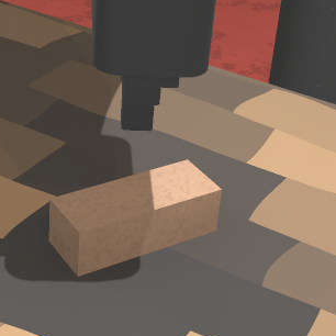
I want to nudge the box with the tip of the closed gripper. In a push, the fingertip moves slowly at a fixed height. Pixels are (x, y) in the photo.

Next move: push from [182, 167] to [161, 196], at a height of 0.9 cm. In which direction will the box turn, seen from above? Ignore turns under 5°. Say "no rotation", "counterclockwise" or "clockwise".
clockwise
